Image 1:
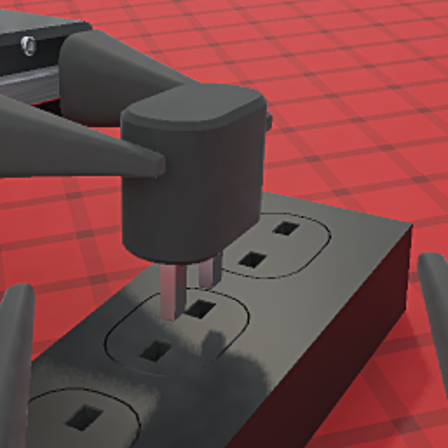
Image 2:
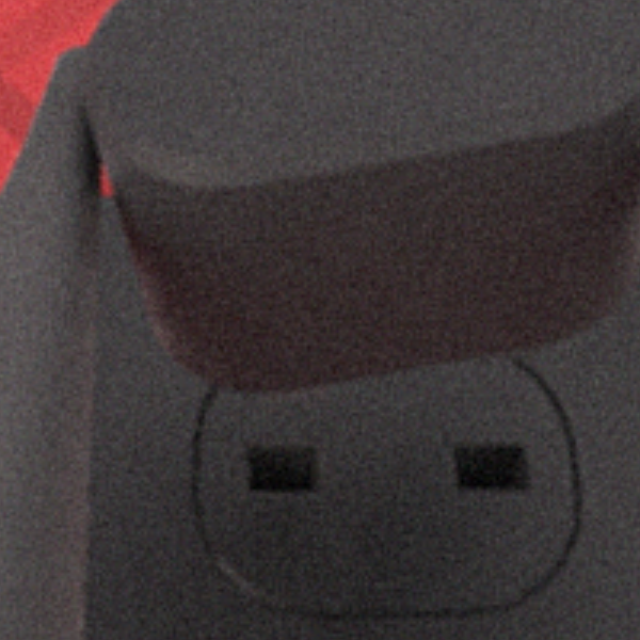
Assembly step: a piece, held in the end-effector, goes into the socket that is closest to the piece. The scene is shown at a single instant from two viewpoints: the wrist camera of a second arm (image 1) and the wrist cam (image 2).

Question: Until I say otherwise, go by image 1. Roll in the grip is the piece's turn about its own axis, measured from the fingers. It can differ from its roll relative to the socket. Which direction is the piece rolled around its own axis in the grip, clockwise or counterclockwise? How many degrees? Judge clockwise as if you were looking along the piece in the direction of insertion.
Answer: 7 degrees counterclockwise

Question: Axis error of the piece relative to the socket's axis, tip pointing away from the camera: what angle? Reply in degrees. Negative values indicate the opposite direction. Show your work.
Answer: If it were straight, the piece would be seen about 57° from end-on
It's seen about 65° from end-on
Its back end leans 65 - 57 = 8° farther from the camera, so its tip points closer to the camera
So: -8

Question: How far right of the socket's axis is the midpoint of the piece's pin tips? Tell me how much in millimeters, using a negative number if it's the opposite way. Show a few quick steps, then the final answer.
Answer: Tip at [192, 299], socket at [178, 329]
Gap along the axis ≈ 11.3 mm
Pushed straight in, it lands at [195, 335]
Its miss has a component of 16.3 px right
Scale that way ≈ 3.73 px/mm
Offset = 16.3 / 3.73 = 4.4 mm
So: 4.4

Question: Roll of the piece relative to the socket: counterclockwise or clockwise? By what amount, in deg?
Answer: 7 degrees counterclockwise

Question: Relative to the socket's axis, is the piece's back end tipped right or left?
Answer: Right

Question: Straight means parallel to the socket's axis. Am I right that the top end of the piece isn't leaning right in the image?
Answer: No

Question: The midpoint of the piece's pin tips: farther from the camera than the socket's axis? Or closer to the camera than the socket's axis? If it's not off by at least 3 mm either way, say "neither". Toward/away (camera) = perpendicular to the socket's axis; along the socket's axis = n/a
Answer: Closer

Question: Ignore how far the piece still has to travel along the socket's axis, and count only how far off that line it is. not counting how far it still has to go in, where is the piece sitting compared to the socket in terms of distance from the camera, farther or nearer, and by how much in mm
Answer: nearer, 3.7 mm

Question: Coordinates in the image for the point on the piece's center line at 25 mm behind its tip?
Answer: [194, 208]

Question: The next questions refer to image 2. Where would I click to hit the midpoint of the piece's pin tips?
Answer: [402, 365]

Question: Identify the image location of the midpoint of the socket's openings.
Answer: [388, 466]

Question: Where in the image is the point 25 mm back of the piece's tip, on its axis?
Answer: [391, 222]

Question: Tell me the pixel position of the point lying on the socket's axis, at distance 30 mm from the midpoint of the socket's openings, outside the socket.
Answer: [427, 313]

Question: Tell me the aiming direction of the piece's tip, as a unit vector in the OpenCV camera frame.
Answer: [0.04, 0.63, 0.78]

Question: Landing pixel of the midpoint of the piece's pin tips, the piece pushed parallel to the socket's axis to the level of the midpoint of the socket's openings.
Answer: [389, 418]
